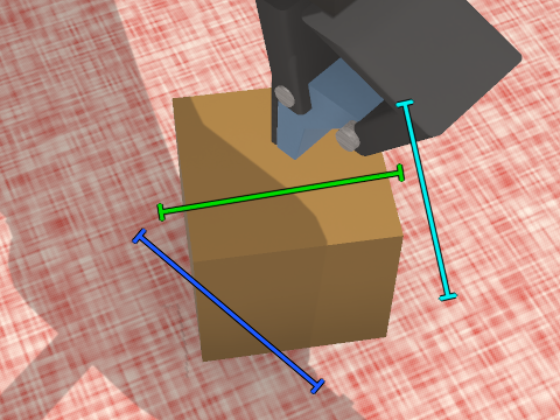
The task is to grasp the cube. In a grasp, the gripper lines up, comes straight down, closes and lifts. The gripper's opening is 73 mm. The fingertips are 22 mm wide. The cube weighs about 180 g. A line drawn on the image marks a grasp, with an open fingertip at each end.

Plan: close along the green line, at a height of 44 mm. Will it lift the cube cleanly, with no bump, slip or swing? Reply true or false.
true
